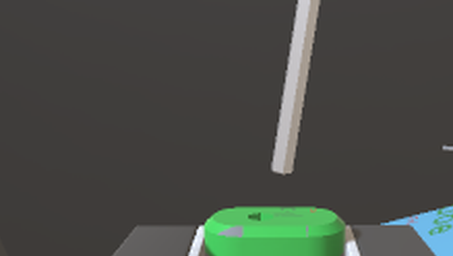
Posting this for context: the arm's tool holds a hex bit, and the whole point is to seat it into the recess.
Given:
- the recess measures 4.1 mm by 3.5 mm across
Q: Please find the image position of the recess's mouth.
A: (260,216)
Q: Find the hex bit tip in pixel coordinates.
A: (281,171)
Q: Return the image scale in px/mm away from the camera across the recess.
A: 2.0
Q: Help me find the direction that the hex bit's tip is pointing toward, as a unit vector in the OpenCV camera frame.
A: [-0.16, 0.96, 0.23]
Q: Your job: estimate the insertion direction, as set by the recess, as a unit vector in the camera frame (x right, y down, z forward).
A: [-0.01, 0.98, 0.22]
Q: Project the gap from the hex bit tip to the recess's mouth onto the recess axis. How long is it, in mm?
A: 0.4 mm
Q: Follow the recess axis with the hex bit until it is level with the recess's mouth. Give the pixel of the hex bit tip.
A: (281,173)
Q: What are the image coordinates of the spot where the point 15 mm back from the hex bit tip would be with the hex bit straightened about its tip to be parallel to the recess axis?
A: (281,80)
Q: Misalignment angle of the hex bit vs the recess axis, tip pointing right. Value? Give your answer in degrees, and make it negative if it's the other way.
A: -9
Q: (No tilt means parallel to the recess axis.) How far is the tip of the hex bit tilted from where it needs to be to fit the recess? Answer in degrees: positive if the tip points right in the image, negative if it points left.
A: -9°
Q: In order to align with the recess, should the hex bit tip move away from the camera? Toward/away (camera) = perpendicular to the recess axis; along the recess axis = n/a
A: no
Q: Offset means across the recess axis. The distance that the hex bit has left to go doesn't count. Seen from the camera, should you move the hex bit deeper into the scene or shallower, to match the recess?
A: Shallower
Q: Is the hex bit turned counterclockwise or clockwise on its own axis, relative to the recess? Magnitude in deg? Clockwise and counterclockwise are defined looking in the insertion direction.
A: Can't tell exactly from this view: probably between 1 degree clockwise and 43 degrees counterclockwise. I'd look again from closer, or from another side.
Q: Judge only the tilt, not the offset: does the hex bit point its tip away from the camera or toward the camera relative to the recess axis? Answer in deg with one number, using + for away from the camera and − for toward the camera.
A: +1
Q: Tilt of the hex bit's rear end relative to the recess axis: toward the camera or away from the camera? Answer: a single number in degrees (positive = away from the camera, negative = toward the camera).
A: -1
